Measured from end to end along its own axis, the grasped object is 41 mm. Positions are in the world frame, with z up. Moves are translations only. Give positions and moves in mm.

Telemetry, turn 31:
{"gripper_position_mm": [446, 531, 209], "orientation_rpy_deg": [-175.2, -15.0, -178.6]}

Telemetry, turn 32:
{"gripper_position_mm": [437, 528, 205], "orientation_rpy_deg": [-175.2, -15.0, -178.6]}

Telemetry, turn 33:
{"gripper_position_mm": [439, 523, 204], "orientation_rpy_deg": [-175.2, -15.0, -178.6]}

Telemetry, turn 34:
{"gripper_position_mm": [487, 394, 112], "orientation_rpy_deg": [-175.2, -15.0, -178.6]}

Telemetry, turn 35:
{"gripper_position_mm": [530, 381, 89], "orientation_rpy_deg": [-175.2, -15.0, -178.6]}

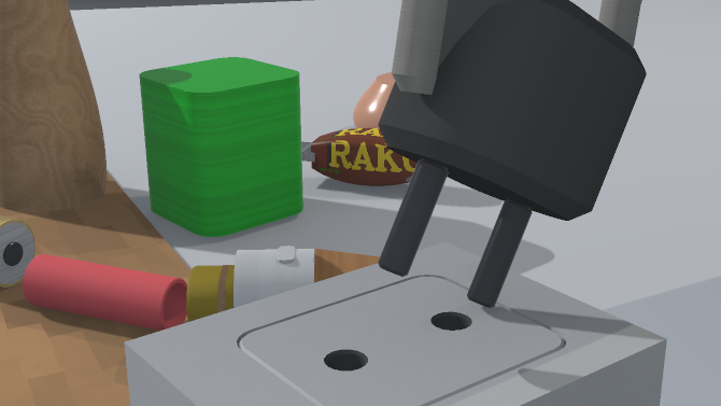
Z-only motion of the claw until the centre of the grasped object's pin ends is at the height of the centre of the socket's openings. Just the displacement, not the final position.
[0, 0, -6]
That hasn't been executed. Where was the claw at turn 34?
[487, 394, 112]
